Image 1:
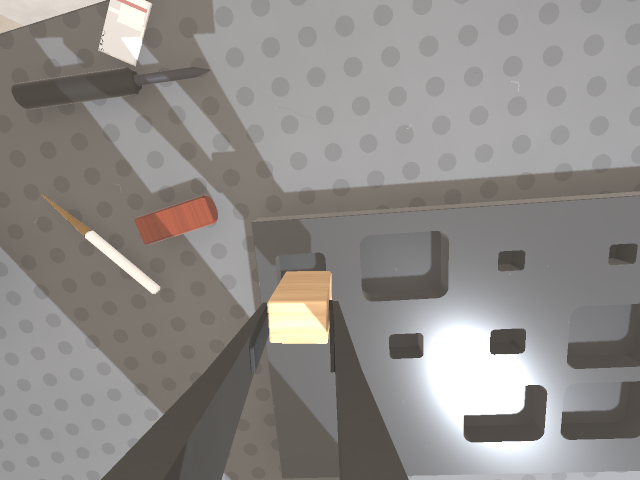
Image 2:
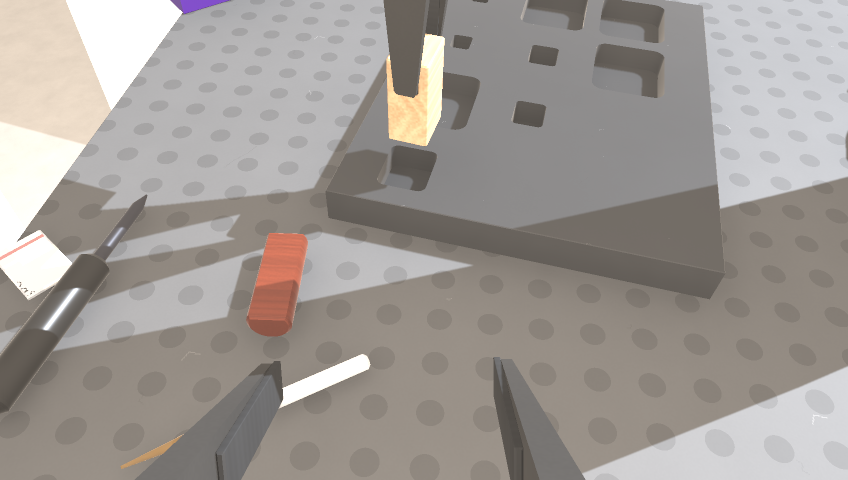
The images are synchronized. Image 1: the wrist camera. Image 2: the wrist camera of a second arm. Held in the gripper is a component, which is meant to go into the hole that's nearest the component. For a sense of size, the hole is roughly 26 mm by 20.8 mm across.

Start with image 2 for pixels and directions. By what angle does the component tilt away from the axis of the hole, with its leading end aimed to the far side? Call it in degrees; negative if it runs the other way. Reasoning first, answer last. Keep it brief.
Leading end at (415, 127)
10 mm back along its center line: (415, 107)
If it were straight, that would be at (415, 106)
The difference has a component of 0.4 px to the near side
At about 1.51 px/mm, that's 0.4 / 1.51 = 0.3 mm
Its back end leans asin(0.3 / 10) = 2° that way, so its leading end points to the far side
Answer: 2
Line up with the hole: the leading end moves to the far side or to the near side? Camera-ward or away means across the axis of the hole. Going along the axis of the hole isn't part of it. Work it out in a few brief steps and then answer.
Image 2: leading end at (415, 127), hole at (407, 167)
Image 1: leading end at (308, 287), hole at (301, 273)
Let g be the gap along the axis, d the offset away from image 2's camera, and s the offset to the right in image 2
s ≈ 2.8 mm
In image 2 it looks 16.3 mm out along the axis: 0.75 g + 0.66 d = 16.3
In image 1 it looks 5.1 mm out along the axis: 0.32 g - 0.58 d + 0.75 s = 5.1
Solving: g = 17.7 mm, d = 4.6 mm
Answer: Near side
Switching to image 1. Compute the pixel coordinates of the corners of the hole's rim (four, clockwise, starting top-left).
(274, 255), (324, 252), (327, 290), (278, 293)
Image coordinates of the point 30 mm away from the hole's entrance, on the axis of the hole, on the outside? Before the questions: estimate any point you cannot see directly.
(294, 294)
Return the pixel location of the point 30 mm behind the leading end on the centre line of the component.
(300, 315)
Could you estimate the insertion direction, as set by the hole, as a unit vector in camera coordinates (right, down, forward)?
[0.04, -0.20, 0.98]
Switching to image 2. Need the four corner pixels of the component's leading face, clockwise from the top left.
(405, 109), (439, 116), (425, 146), (389, 138)
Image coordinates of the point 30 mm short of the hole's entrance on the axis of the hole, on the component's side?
(408, 108)
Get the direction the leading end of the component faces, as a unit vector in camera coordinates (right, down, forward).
[-0.02, 0.65, 0.76]
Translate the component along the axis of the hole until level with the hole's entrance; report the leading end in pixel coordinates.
(414, 160)
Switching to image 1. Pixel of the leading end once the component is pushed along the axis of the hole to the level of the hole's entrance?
(311, 275)
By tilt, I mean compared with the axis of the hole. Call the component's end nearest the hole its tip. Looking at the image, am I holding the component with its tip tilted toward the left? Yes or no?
No
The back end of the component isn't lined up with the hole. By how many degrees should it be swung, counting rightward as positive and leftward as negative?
+2°
